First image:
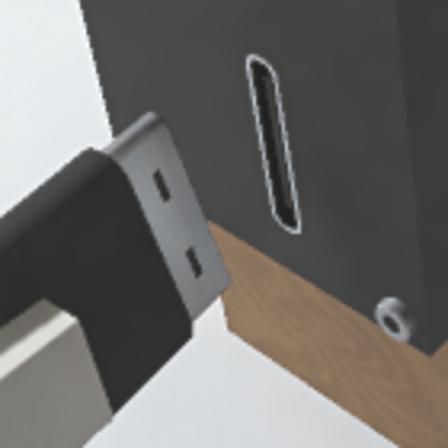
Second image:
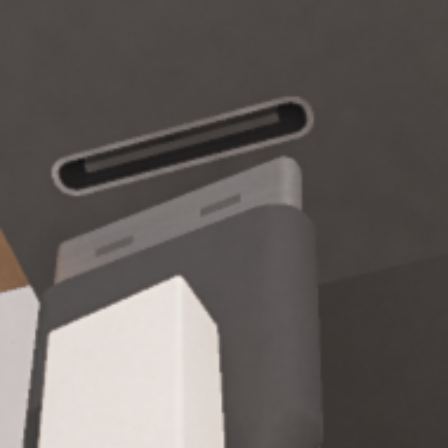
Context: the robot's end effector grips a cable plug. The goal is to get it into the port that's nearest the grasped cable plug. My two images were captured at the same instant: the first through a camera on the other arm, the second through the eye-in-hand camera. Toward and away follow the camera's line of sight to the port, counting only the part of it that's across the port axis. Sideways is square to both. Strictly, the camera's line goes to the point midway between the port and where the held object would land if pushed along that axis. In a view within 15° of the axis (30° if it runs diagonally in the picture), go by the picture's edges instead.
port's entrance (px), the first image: (274, 147)
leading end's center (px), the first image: (191, 200)
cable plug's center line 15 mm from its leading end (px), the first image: (114, 269)
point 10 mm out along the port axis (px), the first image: (226, 185)
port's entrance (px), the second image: (180, 147)
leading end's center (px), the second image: (176, 211)
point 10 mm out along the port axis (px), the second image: (180, 196)
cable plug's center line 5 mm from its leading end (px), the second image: (174, 240)
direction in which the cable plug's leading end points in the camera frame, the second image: [0.05, -0.77, 0.64]
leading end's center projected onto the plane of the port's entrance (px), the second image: (176, 135)
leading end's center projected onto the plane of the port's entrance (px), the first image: (265, 142)
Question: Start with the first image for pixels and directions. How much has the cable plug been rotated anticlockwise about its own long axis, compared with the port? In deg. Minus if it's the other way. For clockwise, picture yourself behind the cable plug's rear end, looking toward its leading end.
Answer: 11
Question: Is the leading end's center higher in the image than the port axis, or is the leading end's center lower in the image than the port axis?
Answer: higher
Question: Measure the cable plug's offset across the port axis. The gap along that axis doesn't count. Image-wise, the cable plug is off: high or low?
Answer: High
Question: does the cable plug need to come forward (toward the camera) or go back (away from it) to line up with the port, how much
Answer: forward, 1.3 mm
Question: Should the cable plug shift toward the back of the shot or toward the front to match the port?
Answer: Toward the front
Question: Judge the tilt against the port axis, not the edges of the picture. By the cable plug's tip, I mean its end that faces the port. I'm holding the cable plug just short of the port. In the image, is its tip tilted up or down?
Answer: Up
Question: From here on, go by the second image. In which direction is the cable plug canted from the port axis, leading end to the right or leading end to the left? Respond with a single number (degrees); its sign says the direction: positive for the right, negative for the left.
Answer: 2
